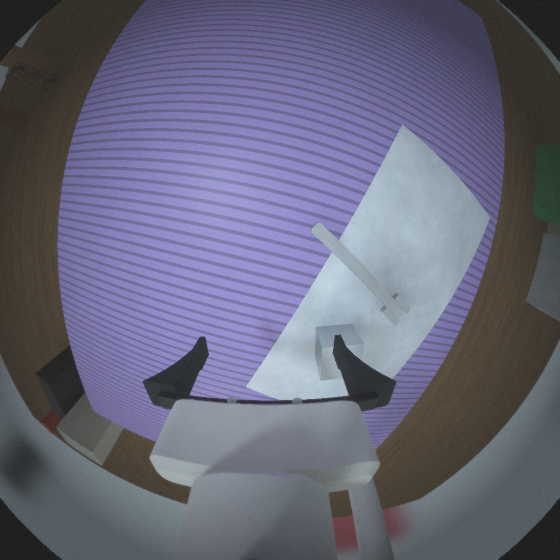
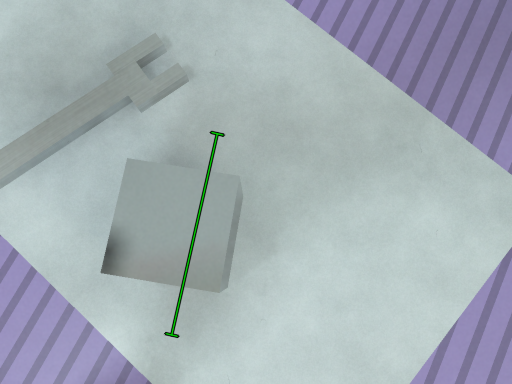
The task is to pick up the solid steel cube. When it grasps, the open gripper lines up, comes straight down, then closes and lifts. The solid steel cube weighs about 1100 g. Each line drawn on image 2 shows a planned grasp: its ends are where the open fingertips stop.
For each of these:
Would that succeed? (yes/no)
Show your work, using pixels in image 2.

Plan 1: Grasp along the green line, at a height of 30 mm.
Open fingertips: (171, 334) and (217, 133)
Way in: clear.
The fingers overlap it by 22 mm from their tips.
Width at the pads: 52 mm
Once gripped, the pads press on it head-on.
Weight: about 1100 g
Center of mass: (182, 229), 7 mm horizontally from the middle of where it's gripped
The pads can hold that.
Answer: yes
